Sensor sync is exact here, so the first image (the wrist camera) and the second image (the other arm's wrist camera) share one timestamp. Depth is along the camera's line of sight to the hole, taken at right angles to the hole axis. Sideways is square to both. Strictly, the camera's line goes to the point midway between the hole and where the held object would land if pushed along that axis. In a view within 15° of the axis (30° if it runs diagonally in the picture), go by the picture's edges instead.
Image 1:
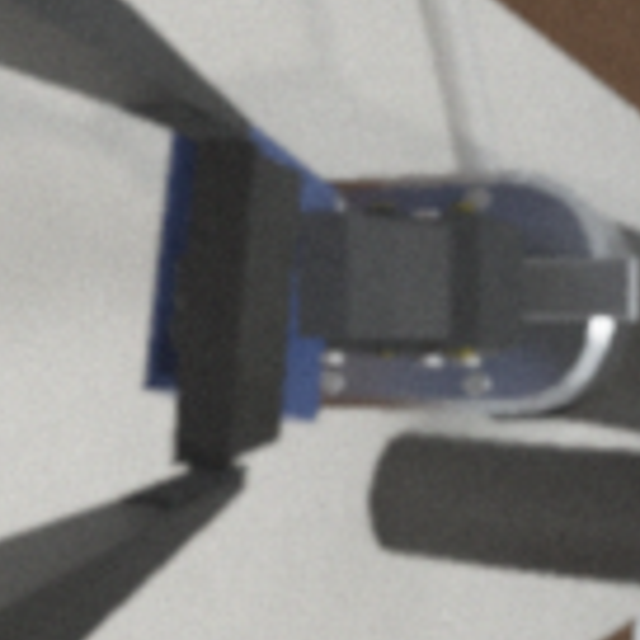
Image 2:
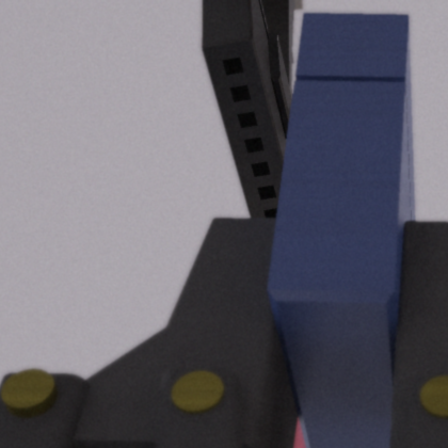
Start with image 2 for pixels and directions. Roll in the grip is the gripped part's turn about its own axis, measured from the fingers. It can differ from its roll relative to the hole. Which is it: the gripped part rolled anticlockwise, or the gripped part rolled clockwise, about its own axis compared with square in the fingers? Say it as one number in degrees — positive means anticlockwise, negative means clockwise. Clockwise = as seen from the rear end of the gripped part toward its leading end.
-5
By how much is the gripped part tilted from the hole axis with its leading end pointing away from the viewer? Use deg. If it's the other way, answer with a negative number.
-14
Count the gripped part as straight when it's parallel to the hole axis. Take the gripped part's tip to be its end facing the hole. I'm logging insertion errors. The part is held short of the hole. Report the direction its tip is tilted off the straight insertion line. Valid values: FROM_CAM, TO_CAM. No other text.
TO_CAM
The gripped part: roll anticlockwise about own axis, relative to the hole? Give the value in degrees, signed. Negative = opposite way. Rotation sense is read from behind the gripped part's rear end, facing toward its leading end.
-5
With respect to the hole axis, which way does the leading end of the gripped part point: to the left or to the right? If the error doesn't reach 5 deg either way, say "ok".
Right
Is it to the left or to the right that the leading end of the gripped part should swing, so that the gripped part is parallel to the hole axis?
Left
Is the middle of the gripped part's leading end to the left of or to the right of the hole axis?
Left
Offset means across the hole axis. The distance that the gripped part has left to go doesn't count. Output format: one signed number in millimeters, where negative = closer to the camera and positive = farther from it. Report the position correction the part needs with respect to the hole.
-12.1
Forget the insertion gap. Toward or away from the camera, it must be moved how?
Toward the camera
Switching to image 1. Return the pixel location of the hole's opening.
(189, 248)
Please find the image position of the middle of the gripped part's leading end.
(268, 305)
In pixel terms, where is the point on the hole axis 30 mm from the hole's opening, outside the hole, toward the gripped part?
(69, 186)
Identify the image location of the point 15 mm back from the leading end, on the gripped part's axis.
(233, 304)
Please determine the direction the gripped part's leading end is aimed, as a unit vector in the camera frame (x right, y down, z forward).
[0.22, -0.02, 0.97]
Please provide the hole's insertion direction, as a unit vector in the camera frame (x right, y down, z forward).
[0.38, 0.19, 0.91]
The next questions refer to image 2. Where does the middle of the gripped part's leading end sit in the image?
(257, 157)
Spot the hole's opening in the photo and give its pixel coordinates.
(367, 136)
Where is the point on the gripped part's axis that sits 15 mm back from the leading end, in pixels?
(254, 95)
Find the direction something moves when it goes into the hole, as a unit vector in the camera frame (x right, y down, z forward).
[-0.02, 0.84, -0.54]
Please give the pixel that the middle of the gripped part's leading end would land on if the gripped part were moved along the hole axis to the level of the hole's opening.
(254, 181)
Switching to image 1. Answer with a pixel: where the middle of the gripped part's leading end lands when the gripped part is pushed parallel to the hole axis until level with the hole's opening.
(281, 311)
